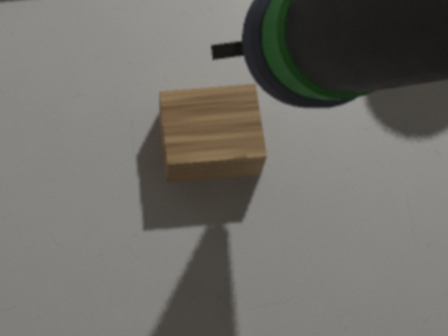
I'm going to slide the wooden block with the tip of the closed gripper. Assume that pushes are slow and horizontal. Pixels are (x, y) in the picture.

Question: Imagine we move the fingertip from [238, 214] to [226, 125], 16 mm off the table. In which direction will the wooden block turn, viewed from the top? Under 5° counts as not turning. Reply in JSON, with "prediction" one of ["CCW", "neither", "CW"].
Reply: {"prediction": "CCW"}

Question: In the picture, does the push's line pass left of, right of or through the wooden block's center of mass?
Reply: Right of it

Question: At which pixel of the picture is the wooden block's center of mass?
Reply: [210, 133]

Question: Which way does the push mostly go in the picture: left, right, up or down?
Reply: up
